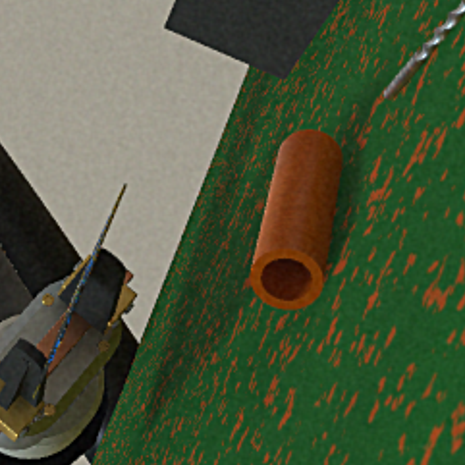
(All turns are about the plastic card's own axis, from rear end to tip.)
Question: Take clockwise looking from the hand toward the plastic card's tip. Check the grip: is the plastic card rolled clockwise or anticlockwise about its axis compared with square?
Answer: Clockwise

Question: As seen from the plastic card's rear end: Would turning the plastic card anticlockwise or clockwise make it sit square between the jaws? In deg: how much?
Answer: Anticlockwise, 17°

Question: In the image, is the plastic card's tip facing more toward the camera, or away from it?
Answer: Toward

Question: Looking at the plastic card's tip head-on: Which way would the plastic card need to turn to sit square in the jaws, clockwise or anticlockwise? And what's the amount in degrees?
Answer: Clockwise, 17°
